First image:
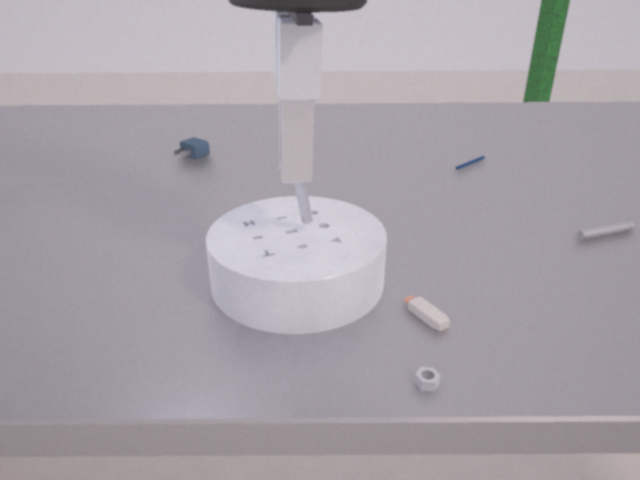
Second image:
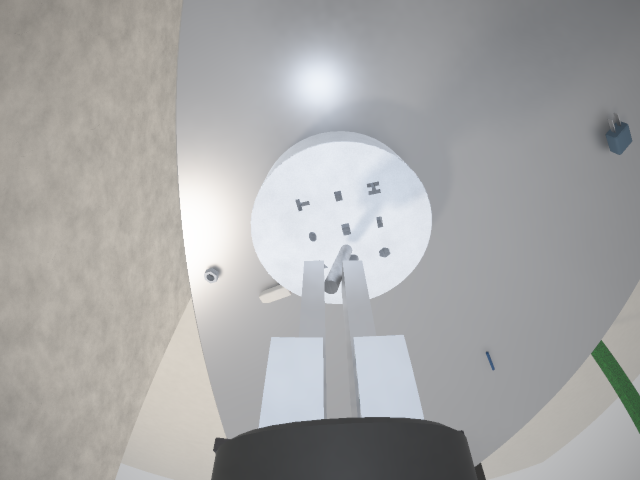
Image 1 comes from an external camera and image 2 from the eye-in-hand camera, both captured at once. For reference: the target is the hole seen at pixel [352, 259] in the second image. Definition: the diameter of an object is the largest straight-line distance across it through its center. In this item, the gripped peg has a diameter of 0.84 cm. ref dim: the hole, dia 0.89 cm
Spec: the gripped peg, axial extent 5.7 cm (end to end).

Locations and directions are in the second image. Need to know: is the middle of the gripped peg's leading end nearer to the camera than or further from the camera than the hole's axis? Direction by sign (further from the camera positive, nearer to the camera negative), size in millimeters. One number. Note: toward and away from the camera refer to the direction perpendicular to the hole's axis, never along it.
-14.4

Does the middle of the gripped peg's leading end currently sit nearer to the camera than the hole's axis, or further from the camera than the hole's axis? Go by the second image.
Nearer

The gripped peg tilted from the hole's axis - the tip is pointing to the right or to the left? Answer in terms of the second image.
Right

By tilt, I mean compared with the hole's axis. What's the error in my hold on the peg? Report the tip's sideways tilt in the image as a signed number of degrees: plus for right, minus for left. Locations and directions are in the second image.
11°

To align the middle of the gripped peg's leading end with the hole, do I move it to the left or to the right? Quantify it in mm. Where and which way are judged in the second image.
Right, 3.7 mm

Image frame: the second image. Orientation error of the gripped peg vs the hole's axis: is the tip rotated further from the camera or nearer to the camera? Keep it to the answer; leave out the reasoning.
Further

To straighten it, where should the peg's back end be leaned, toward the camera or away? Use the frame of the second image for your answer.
It should be leaned away from the camera.
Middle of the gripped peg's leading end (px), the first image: (307, 220)
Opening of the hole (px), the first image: (324, 225)
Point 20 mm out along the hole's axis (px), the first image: (324, 201)
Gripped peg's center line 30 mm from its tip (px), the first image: (300, 188)
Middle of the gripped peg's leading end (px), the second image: (346, 250)
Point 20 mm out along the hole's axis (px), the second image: (355, 274)
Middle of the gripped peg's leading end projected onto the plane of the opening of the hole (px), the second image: (345, 243)
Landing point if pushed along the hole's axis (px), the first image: (307, 230)

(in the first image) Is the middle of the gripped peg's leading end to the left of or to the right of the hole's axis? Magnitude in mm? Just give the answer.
Left, 12.6 mm
